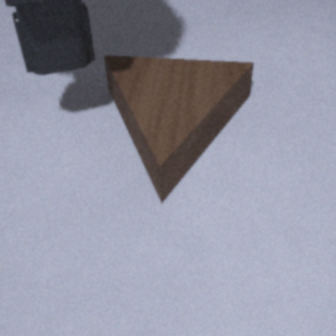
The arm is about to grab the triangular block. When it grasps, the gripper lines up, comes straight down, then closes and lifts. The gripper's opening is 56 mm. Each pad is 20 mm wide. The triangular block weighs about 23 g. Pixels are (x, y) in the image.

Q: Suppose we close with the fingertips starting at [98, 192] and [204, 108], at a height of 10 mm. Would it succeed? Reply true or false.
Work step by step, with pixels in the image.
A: Way in: a finger hits the triangular block at [193, 75].
Answer: false
